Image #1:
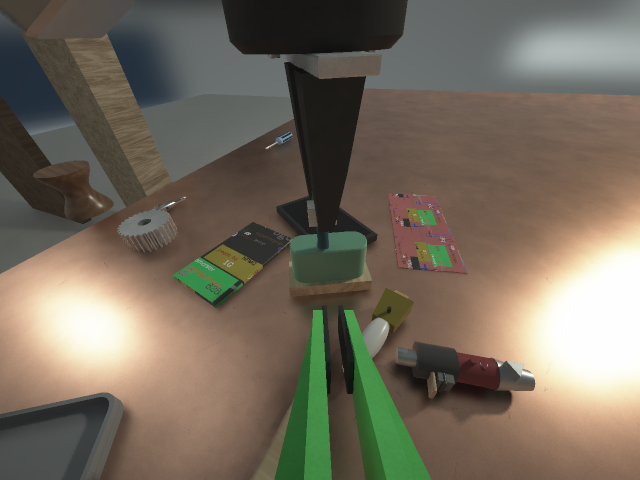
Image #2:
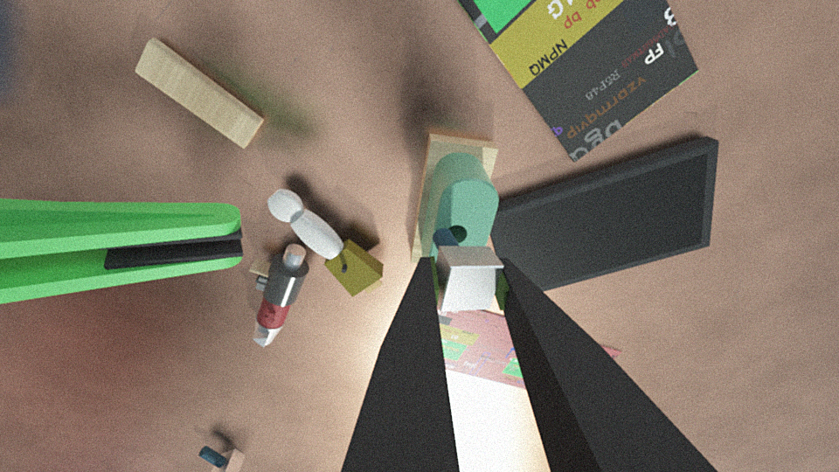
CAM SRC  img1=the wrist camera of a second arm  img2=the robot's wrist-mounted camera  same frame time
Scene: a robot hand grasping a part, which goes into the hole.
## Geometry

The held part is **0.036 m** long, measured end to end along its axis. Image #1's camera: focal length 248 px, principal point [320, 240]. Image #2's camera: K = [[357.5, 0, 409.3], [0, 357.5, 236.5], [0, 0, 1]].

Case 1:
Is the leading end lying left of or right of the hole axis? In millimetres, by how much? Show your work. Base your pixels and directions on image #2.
Leading end at [442, 236], hole at [456, 234]
Gap along the axis ≈ 2.3 mm
Pushed straight in, it lands at [441, 234]
Its miss has a component of 14.1 px left
Scale that way ≈ 2.31 px/mm
Offset = 14.1 / 2.31 = 6.1 mm
So: 6.1 mm left

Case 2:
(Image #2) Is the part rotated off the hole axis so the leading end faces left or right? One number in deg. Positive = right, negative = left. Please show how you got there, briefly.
Leading end at [442, 236]
30 mm back along its center line: [466, 279]
If it were straight, that would be at [450, 280]
The difference has a component of 15.7 px right
At about 2.8 px/mm, that's 15.7 / 2.8 = 5.6 mm
Its rear end leans asin(5.6 / 30) = 11° that way, so its leading end points left
So: -11

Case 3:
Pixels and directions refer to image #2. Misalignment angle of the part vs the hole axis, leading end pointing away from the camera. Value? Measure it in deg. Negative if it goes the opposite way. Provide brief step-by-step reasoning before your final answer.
Leading end at [442, 236]
30 mm back along its center line: [466, 279]
If it were straight, that would be at [450, 280]
The difference has a component of 3.7 px farther from the camera
At about 2.19 px/mm, that's 3.7 / 2.19 = 1.7 mm
Its rear end leans asin(1.7 / 30) = 3° that way, so its leading end points closer to the camera
So: -3
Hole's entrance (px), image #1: [322, 244]
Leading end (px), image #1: [323, 246]
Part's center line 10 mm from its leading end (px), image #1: [322, 235]
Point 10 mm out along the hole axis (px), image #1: [321, 234]
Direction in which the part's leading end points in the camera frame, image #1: [0.06, 0.88, 0.46]
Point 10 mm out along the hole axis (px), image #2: [459, 246]
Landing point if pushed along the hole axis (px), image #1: [323, 249]

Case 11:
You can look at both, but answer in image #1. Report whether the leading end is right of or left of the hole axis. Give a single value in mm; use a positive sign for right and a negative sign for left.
1.1

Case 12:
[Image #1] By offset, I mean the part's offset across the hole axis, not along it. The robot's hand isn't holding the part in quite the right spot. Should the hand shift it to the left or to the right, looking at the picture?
It should shift it to the left.

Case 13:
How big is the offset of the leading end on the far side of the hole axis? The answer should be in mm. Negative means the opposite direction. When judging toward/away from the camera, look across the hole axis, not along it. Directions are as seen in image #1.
-6.3
